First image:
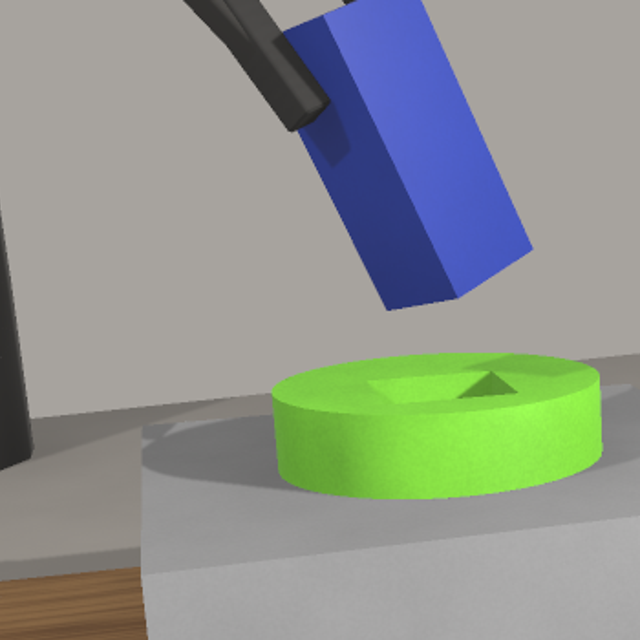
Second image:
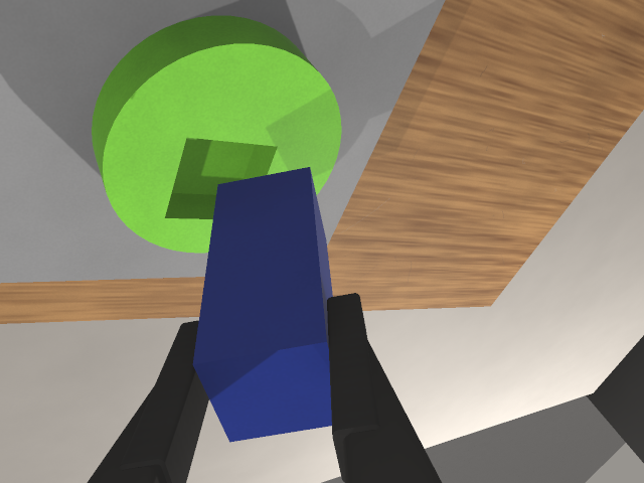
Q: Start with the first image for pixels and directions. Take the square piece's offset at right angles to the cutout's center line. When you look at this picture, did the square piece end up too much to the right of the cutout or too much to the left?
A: right

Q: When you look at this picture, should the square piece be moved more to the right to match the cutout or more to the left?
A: left

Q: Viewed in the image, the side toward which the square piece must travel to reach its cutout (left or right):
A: Left

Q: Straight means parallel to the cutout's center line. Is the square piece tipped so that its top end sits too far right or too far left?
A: left

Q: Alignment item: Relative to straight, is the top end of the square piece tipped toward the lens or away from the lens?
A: The top end is tipped 5° toward the lens.

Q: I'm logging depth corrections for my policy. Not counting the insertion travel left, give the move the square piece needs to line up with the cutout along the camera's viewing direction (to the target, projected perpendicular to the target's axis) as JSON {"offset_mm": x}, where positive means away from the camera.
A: {"offset_mm": -7.2}
